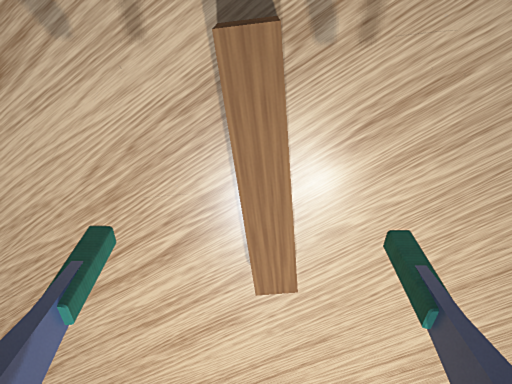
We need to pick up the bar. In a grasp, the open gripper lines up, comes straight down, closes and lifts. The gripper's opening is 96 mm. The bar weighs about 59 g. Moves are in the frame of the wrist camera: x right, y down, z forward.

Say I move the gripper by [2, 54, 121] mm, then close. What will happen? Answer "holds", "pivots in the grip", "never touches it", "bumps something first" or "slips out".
never touches it
